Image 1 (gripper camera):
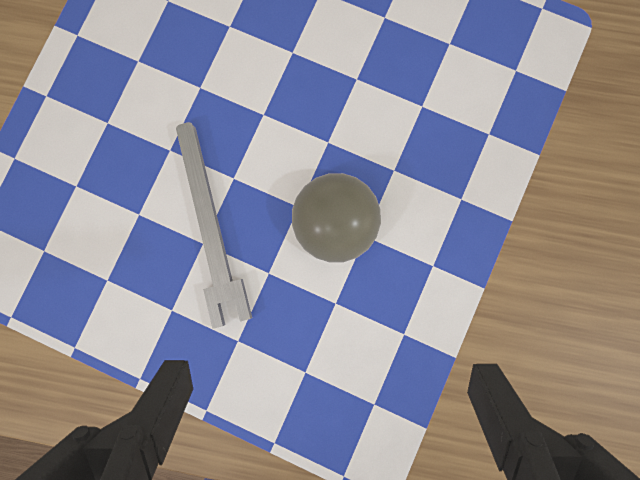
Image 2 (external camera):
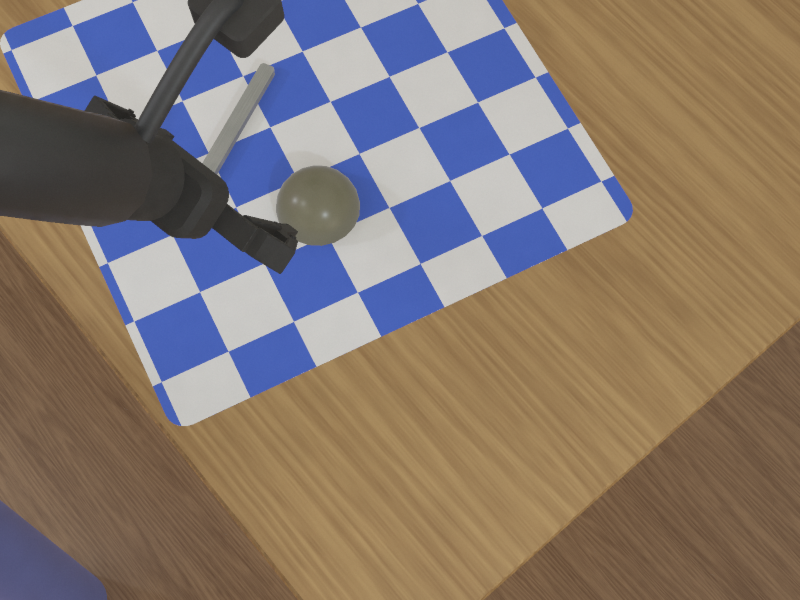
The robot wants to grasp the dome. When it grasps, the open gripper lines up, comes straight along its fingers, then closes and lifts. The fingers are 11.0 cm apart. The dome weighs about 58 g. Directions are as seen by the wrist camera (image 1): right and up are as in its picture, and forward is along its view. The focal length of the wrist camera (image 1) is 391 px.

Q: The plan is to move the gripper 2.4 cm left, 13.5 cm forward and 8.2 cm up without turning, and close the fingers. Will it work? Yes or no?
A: No
